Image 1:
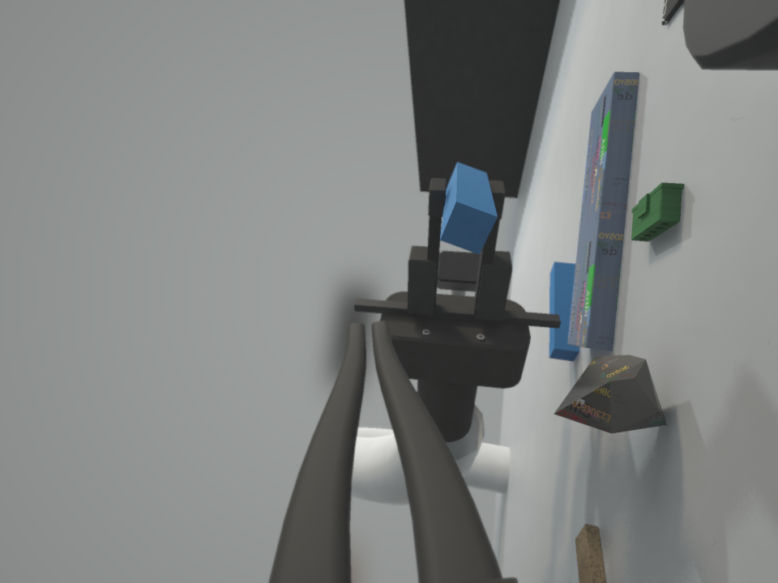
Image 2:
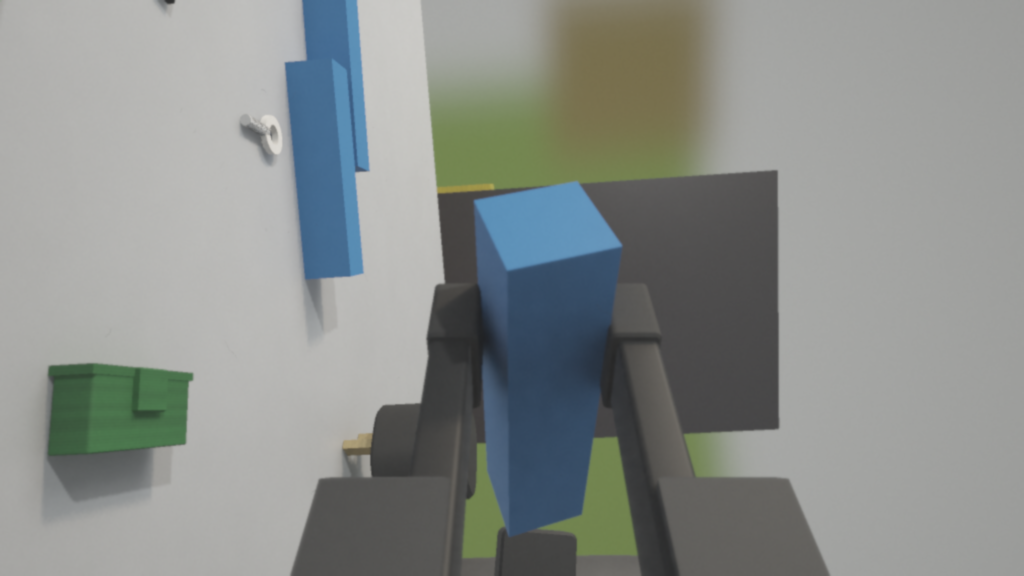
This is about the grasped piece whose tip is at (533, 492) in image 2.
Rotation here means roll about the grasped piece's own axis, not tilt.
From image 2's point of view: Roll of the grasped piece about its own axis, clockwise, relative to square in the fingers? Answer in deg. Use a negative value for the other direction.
-18

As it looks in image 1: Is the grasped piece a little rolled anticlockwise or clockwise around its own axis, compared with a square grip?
Clockwise
